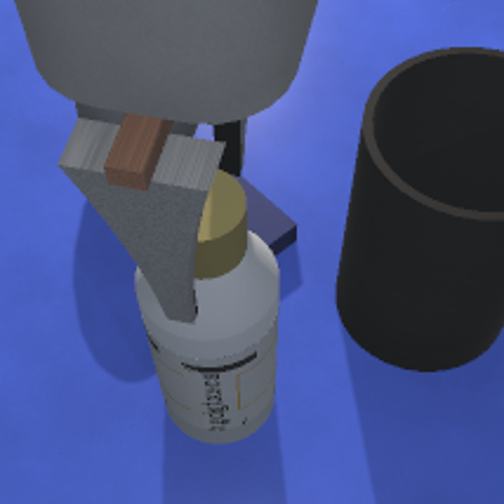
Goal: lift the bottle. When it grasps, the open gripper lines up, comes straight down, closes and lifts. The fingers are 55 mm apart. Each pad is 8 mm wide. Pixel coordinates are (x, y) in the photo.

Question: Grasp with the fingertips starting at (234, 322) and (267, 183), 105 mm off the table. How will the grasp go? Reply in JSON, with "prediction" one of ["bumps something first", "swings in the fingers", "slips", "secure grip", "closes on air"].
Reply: {"prediction": "slips"}
